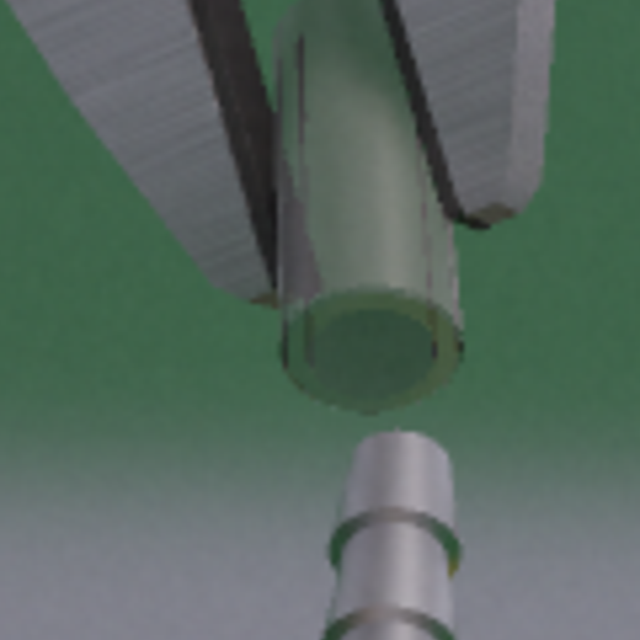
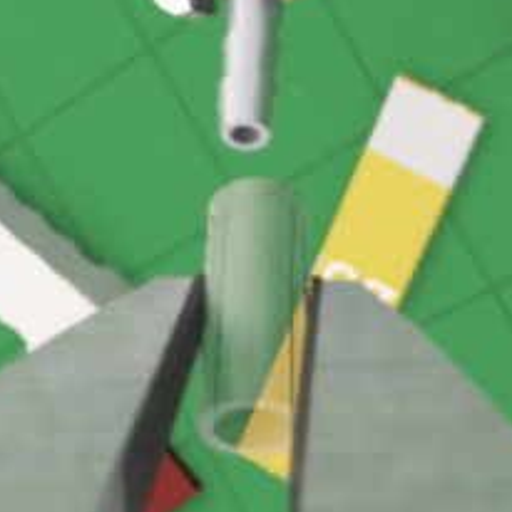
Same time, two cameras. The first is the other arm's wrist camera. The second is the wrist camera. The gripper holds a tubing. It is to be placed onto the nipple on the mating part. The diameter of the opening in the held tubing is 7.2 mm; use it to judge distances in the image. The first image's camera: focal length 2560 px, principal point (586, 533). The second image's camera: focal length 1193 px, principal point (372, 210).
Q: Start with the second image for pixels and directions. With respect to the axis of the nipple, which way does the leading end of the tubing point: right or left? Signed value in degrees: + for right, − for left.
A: -2

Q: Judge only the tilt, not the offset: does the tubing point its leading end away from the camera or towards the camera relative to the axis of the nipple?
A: Away

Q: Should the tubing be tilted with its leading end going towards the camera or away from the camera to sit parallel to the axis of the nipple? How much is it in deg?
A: Towards, 6°

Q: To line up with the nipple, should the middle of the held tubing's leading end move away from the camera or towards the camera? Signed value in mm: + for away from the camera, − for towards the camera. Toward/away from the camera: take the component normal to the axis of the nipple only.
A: +0.3
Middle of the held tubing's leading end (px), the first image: (372, 354)
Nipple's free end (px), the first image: (399, 466)
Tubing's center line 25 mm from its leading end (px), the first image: (355, 61)
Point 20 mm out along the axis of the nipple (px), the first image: (413, 223)
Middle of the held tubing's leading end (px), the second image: (259, 207)
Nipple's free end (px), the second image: (245, 135)
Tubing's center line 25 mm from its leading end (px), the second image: (253, 415)
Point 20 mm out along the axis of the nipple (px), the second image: (231, 292)
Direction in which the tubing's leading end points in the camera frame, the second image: [-0.04, -0.76, 0.65]
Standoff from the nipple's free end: 9.7 mm
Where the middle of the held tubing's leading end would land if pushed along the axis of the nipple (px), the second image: (264, 135)
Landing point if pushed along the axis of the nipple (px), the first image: (363, 478)
